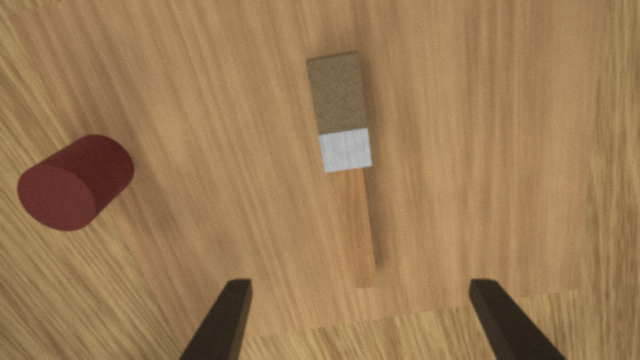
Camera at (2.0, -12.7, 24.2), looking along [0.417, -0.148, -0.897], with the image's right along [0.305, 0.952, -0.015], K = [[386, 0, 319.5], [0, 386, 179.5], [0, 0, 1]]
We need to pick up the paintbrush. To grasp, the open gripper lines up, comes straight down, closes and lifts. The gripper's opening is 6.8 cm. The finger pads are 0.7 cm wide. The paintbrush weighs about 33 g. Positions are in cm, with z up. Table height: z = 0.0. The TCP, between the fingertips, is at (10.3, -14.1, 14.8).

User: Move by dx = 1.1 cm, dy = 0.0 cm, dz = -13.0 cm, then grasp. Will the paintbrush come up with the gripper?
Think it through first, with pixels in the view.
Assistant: Open fingertips: (294, 156) and (403, 155)
Their height above the table: 1.8 cm
Way in: clear.
Between the pads: nothing. They close 0.5 cm short of it.
Answer: No
